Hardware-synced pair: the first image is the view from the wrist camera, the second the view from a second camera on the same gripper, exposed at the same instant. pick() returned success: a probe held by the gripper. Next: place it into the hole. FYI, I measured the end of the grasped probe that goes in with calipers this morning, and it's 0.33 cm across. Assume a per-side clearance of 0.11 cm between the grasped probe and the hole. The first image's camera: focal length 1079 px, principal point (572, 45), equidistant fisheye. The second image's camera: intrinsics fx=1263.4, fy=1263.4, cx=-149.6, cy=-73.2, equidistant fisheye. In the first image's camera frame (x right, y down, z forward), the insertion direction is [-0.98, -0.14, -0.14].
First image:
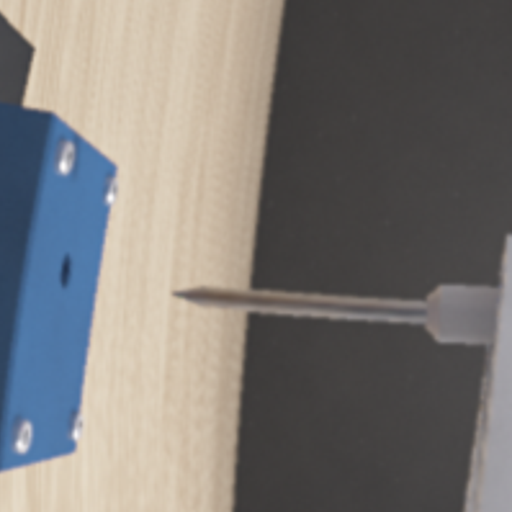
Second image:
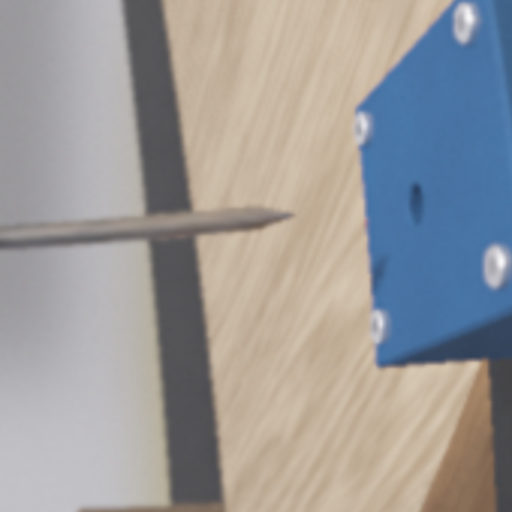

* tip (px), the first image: (171, 293)
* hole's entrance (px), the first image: (67, 269)
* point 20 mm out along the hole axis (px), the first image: (187, 291)
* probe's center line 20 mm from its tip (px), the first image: (297, 304)
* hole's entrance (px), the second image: (414, 204)
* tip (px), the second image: (294, 214)
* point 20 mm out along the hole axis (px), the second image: (275, 209)
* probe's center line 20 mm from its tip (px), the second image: (144, 228)
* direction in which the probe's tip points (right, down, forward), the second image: [0.99, -0.07, -0.11]
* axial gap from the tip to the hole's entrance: 1.8 cm
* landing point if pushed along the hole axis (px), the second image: (417, 209)
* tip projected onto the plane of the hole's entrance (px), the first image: (64, 274)

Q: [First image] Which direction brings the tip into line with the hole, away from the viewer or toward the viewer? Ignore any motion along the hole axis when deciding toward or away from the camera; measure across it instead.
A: away

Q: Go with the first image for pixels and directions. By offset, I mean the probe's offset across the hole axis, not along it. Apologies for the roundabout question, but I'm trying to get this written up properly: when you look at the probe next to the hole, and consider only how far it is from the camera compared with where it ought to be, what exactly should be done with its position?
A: Move it farther from the camera

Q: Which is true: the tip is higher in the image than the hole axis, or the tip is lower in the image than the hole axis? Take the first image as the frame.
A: lower

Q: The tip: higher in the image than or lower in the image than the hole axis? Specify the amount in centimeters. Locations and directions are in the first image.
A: 0.1 cm lower

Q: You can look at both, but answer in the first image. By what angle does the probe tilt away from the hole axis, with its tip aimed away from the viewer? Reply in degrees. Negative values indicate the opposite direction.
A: 3

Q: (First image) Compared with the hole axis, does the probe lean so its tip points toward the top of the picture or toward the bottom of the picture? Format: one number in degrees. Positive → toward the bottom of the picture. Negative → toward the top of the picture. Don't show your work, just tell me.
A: 4

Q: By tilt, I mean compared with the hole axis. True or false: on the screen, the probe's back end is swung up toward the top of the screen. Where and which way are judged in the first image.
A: True
